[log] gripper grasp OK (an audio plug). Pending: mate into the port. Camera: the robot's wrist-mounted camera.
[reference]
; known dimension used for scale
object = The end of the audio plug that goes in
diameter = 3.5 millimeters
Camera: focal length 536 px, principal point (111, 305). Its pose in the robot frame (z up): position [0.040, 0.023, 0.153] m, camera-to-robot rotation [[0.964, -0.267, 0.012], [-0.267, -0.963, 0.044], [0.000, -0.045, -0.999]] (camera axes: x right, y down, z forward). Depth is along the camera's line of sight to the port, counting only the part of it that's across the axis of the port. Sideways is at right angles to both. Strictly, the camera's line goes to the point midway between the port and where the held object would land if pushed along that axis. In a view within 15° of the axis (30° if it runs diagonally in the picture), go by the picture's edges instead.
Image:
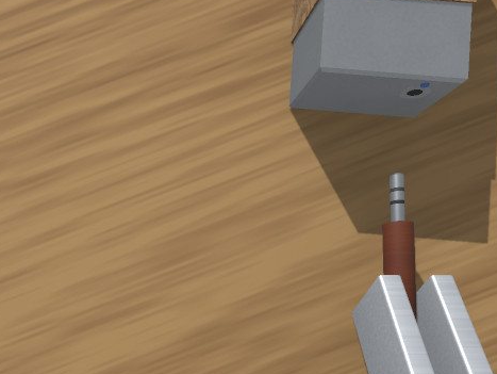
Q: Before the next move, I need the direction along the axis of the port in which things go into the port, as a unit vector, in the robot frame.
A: [0.35, 0.94, 0.00]

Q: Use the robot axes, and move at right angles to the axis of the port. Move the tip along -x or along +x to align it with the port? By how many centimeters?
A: -x, 0.04 cm

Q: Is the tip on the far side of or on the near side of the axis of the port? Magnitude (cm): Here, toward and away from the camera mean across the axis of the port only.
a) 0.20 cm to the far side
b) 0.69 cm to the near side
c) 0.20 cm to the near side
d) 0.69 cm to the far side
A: d

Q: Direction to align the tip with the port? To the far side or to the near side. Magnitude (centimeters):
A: Near side, 0.69 cm

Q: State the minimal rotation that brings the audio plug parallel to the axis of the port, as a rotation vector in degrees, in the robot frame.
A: [0, 0, -5]

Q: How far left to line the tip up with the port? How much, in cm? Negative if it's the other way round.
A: -0.32
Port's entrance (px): (414, 92)
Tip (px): (396, 173)
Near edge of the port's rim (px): (414, 89)
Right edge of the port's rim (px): (422, 91)
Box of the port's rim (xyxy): [406, 89, 422, 95]
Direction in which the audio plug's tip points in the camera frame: [0.00, -1.00, 0.05]
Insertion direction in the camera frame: [0.08, -1.00, 0.05]
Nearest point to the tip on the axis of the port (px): (410, 165)
